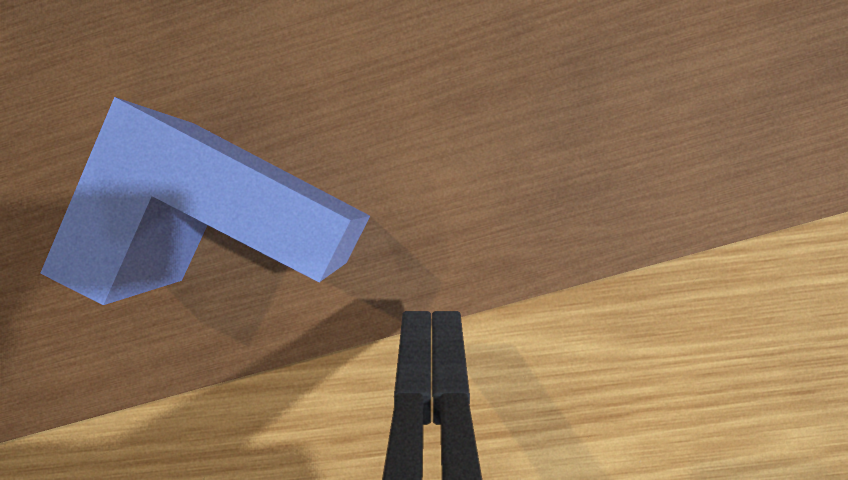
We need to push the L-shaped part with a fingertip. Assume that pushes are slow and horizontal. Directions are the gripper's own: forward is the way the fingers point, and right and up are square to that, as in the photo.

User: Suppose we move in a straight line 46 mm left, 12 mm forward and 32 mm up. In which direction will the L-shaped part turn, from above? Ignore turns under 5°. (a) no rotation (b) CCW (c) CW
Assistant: b

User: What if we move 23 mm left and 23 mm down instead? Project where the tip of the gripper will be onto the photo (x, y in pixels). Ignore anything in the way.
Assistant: (364, 379)

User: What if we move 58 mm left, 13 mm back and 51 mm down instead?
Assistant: (260, 469)

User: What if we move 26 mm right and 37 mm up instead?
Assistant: (531, 210)

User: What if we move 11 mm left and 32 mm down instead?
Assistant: (399, 398)
